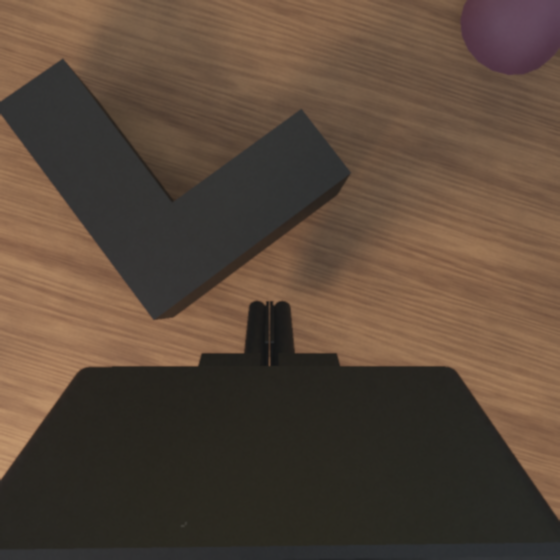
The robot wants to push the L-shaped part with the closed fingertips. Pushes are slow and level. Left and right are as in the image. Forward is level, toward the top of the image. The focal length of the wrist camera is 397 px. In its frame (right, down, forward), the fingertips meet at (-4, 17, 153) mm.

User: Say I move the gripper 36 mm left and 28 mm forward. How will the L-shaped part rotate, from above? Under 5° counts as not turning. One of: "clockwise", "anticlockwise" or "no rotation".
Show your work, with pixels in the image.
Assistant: The push goes from (269, 323) to (177, 251).
In the image, it goes mostly left.
The center of mass is at (175, 198).
The push's line passes below the center of mass.
Pushing left, below the center of mass, turns it clockwise.
Answer: clockwise
